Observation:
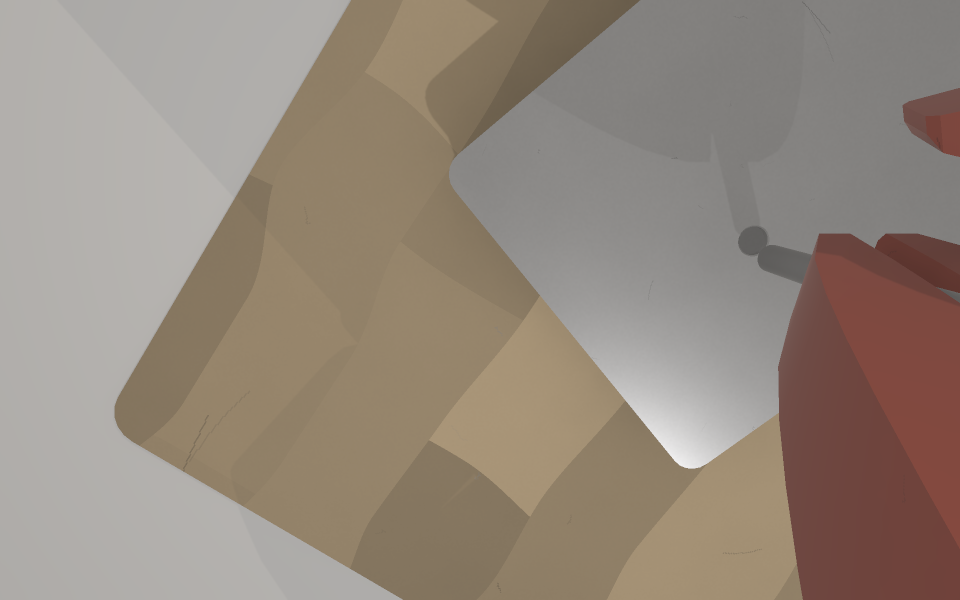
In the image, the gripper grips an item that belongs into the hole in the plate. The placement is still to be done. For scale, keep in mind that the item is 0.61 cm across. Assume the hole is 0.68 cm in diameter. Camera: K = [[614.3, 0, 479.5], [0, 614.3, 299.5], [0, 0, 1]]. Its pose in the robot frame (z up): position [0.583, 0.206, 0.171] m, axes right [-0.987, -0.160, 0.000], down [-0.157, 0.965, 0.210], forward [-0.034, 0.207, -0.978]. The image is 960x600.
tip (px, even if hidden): [769, 257]
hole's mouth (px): [753, 240]
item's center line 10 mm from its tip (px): [791, 264]
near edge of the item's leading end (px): [760, 255]
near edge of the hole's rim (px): [740, 237]
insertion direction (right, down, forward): [0.00, -0.21, 0.98]
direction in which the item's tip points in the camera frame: [0.00, -0.21, 0.98]

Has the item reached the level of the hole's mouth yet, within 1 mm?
no
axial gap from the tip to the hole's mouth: 8.2 mm
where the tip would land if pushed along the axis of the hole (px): [753, 252]
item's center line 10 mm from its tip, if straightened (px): [791, 264]

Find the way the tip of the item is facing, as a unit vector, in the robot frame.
[0.00, 0.00, -1.00]

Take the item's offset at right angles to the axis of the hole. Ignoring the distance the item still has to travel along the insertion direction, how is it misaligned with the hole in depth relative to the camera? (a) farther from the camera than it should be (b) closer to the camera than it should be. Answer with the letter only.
a

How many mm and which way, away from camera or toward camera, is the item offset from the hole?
1.0 mm away from the camera.

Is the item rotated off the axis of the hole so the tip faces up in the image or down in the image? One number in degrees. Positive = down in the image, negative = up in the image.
0

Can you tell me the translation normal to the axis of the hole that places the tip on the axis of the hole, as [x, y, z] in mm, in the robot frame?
[0.7, -2.8, 0.0]

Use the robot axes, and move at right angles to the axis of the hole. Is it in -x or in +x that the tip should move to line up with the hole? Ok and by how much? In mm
+x, 0.7 mm

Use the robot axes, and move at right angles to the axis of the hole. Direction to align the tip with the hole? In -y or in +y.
-y
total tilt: 0°
